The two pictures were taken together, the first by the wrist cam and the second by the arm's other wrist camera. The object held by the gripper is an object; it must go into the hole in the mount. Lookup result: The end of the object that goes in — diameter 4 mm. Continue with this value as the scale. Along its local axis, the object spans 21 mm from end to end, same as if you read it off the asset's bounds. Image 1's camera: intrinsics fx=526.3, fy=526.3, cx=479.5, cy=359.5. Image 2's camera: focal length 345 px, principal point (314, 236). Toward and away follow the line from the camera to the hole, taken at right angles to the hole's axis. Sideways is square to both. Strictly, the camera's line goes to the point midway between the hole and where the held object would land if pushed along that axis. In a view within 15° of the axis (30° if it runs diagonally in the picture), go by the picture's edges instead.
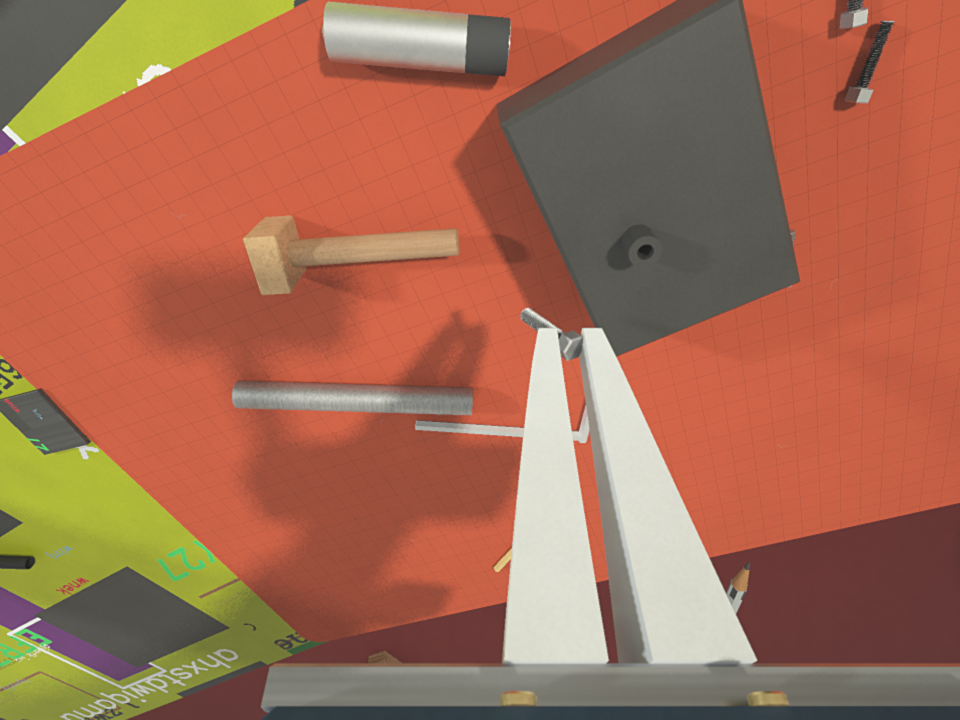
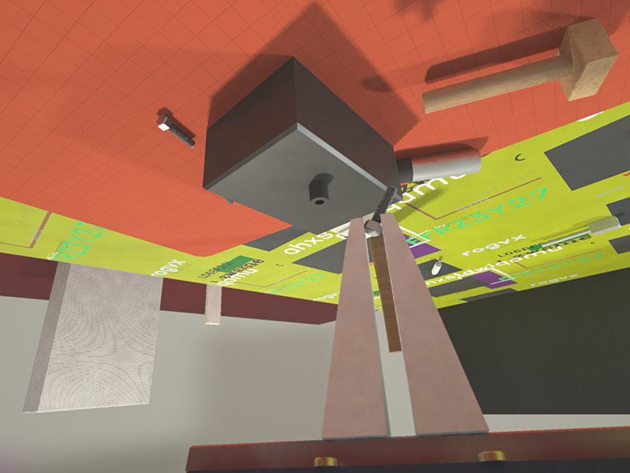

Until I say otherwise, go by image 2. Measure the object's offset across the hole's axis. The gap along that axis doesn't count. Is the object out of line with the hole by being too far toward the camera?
Yes
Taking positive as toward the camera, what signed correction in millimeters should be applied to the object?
-16.9 mm
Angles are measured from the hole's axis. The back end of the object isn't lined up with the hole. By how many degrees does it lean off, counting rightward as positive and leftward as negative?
-32.5°
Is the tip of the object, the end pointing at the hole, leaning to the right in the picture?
Yes
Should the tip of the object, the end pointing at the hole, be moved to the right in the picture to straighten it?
No
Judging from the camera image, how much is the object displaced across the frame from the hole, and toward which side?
31.3 mm toward the right
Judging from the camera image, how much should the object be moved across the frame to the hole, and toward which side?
31.3 mm toward the left
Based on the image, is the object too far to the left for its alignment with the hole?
No
